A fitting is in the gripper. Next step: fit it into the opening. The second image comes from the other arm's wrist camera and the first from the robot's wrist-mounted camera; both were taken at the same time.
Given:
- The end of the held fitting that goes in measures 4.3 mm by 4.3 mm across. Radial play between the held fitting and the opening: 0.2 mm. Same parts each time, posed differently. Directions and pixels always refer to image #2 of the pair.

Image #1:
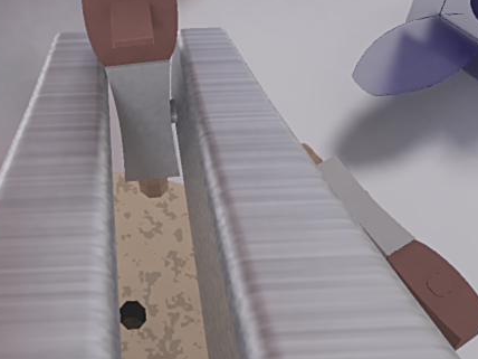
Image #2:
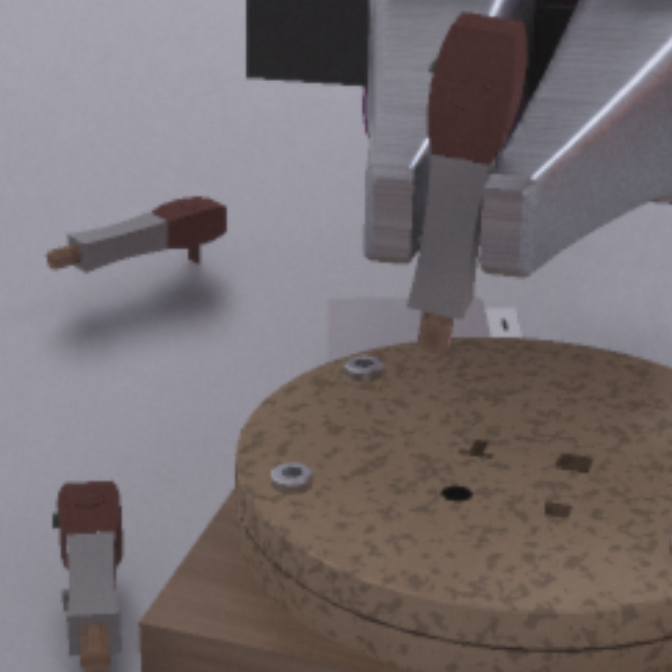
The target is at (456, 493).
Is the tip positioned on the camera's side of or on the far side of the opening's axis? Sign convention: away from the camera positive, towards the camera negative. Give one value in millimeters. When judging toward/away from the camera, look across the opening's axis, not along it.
-5.5
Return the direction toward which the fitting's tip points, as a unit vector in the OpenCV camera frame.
[-0.05, 0.86, 0.52]

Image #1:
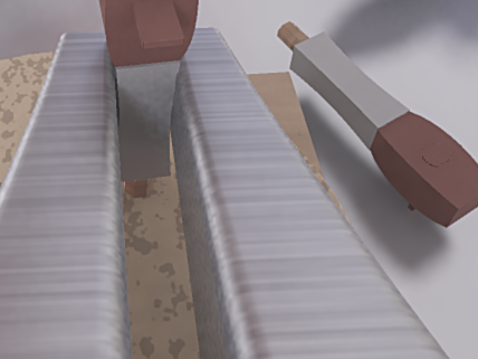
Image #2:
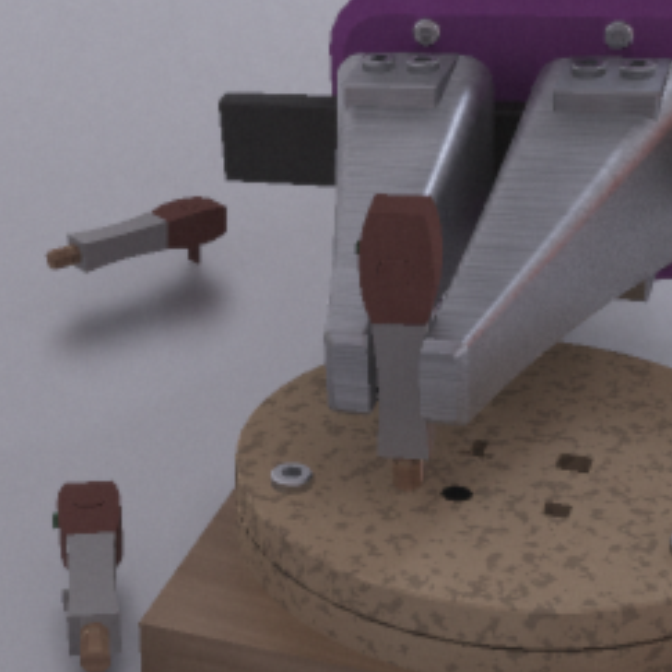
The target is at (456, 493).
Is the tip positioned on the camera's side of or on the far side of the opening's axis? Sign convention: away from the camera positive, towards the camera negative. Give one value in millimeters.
+1.8
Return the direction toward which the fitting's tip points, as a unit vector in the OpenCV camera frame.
[0.12, 0.85, 0.51]

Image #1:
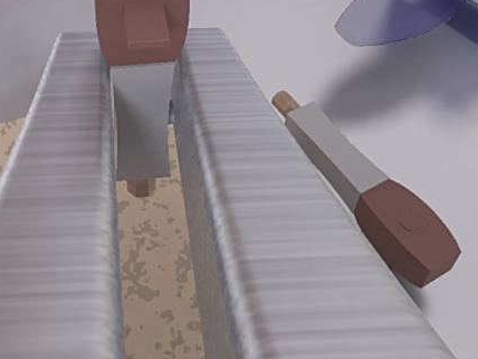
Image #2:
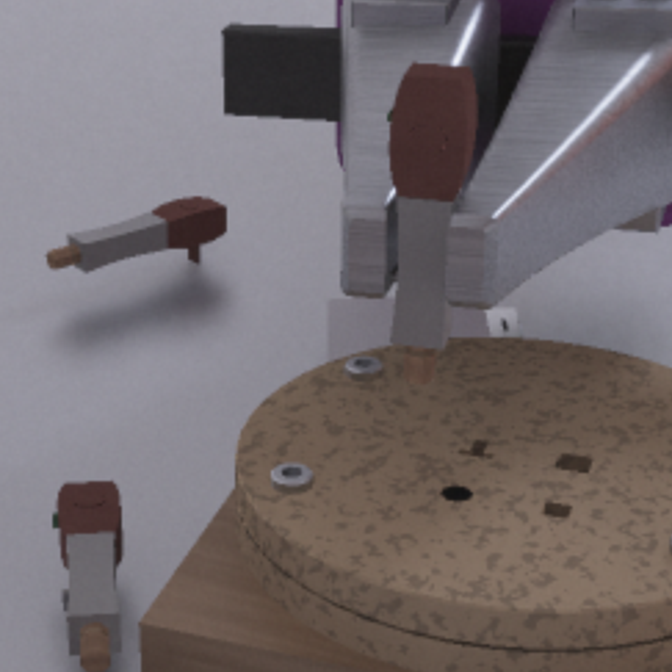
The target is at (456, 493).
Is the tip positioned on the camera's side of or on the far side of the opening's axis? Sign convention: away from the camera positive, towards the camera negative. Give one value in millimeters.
+3.1
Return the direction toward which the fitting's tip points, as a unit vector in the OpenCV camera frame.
[0.03, 0.88, 0.47]

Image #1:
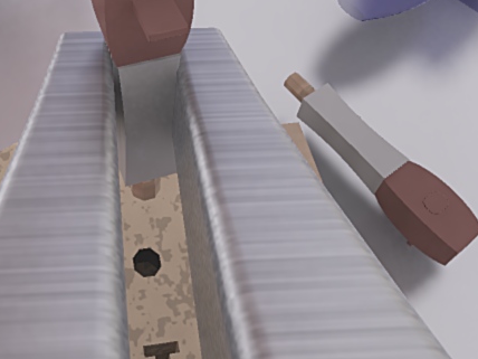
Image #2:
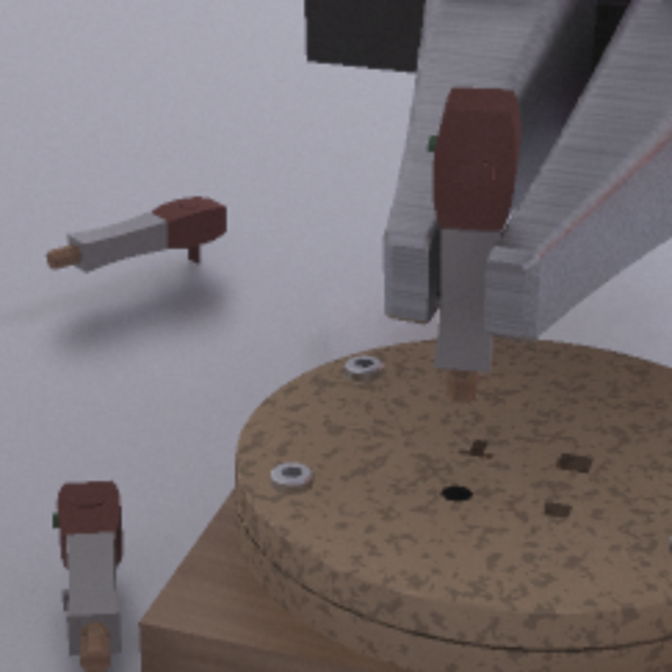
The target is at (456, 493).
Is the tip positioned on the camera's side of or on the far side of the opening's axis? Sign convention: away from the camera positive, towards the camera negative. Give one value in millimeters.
-3.8
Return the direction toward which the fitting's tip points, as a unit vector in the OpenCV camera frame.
[0.07, 0.79, 0.61]

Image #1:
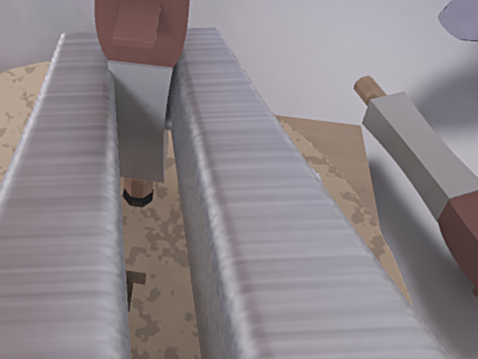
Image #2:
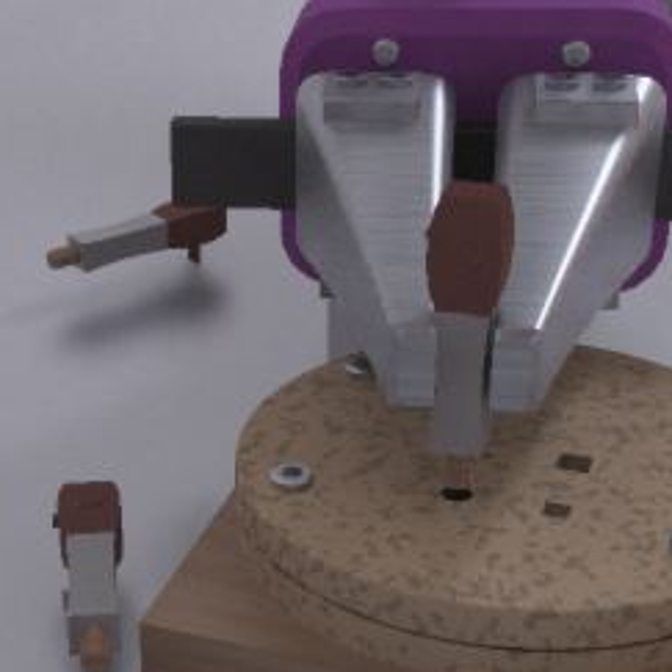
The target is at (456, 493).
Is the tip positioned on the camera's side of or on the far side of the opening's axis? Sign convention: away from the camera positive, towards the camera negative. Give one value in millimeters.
0.0
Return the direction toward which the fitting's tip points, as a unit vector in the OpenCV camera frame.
[0.05, 0.88, 0.47]

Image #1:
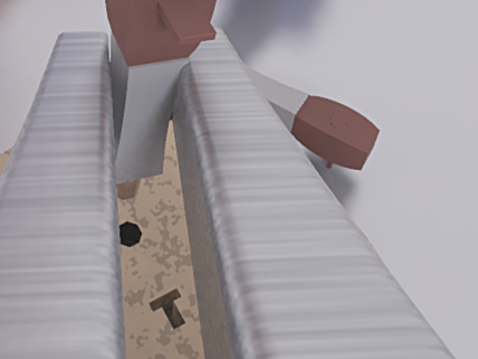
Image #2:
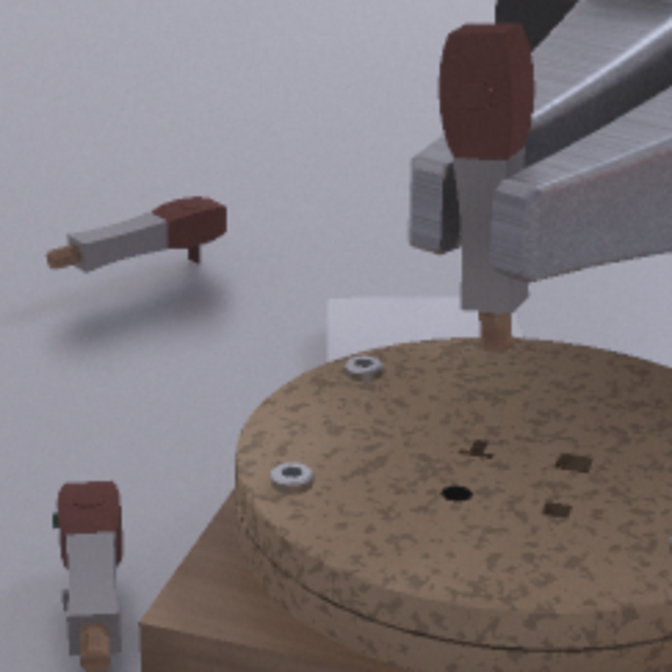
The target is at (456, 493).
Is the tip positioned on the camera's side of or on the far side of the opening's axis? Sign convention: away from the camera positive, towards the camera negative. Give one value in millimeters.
+4.0
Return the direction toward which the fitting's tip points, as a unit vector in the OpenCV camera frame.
[0.13, 0.91, 0.40]
